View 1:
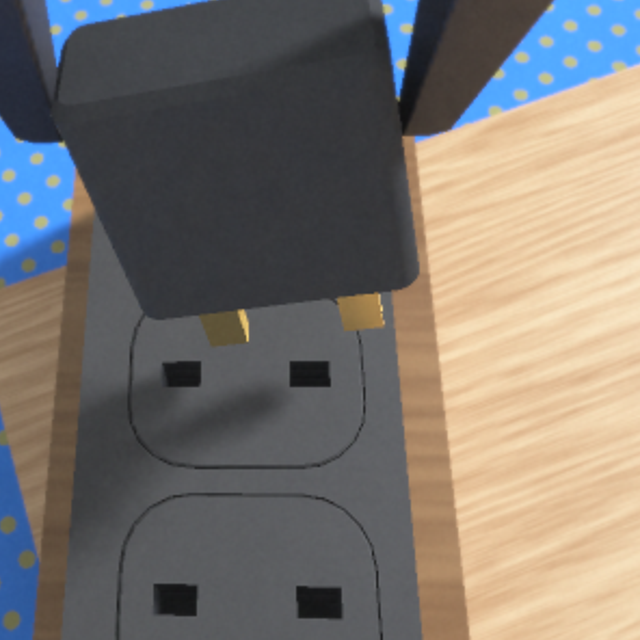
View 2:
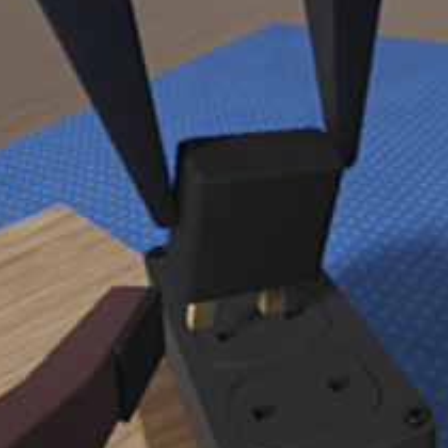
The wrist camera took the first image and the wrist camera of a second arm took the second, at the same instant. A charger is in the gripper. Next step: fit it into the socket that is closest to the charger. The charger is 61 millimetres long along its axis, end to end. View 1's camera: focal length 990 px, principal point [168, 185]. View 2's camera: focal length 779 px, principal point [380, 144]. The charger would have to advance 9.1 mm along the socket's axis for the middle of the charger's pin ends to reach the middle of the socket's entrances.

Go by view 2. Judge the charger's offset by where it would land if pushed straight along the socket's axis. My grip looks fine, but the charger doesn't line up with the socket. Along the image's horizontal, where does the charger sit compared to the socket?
To the left of it.
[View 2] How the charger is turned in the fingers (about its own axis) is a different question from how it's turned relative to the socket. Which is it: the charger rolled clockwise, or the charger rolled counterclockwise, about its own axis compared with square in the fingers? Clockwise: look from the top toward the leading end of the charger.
Clockwise
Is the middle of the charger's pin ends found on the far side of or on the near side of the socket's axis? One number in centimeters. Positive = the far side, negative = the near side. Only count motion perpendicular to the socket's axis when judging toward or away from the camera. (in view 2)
-0.63
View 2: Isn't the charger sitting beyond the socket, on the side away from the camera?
No
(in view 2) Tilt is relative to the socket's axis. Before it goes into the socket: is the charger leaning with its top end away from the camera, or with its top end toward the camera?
toward
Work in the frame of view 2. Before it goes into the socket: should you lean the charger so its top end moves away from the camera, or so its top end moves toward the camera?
away
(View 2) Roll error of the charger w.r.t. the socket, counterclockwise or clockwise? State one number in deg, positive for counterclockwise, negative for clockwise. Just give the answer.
1.9
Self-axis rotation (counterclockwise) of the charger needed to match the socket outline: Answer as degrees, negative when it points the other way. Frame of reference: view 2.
-1.9
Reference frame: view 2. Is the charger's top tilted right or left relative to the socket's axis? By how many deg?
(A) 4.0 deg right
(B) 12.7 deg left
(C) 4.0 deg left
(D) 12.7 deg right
D
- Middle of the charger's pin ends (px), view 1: [296, 328]
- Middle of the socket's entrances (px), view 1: [244, 373]
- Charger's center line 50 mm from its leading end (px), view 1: [231, 105]
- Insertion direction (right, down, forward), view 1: [0.10, 0.50, 0.86]
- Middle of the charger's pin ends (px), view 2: [236, 316]
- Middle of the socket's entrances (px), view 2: [262, 323]
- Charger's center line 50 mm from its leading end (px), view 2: [258, 183]
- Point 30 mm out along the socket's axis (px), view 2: [251, 241]
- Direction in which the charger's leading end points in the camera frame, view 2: [-0.22, 0.82, 0.53]
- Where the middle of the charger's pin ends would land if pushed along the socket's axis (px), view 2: [239, 341]
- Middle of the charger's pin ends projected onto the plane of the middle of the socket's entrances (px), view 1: [295, 348]
